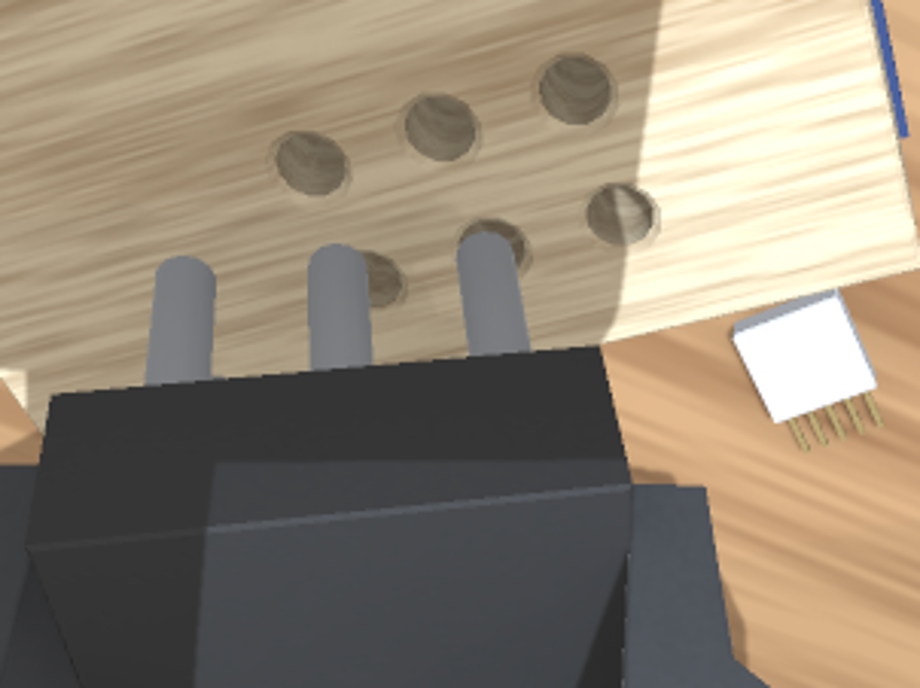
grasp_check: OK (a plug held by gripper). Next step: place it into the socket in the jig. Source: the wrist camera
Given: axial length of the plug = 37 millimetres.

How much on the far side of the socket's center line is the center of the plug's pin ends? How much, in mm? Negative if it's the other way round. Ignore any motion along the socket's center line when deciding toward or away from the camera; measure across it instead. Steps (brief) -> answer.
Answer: Leading end at (346, 328), socket at (465, 195)
Gap along the axis ≈ 10.5 mm
Pushed straight in, it lands at (368, 261)
Its miss has a component of 92.4 px to the far side
Scale that way ≈ 9.73 px/mm
Offset = 92.4 / 9.73 = 9.5 mm
=> 9.5

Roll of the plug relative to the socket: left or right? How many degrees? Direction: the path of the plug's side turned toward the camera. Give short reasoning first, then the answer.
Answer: Across its leading end, its midline runs from (180, 342) to (508, 314)
Matched to the socket, that would run from (198, 381) to (497, 273)
So it's rolled about 18° right
=> right, 18°

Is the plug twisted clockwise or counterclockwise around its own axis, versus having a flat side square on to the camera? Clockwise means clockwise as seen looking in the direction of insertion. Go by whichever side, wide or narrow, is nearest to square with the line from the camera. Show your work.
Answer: Across its leading end, its midline runs from (180, 342) to (508, 314)
Square to the camera, that would run from (178, 330) to (508, 325)
So it's rolled about 5° counterclockwise
=> counterclockwise

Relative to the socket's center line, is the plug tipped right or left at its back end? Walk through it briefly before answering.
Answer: Leading end at (346, 328)
30 mm back along its center line: (358, 581)
If it were straight, that would be at (269, 573)
The difference has a component of 87.9 px right
At about 14.6 px/mm, that's 87.9 / 14.6 = 6.0 mm
Its back end leans asin(6.0 / 30) = 12° that way, so its leading end points left
=> right
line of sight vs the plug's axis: 36°
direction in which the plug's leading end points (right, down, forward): [-0.17, -0.70, 0.69]
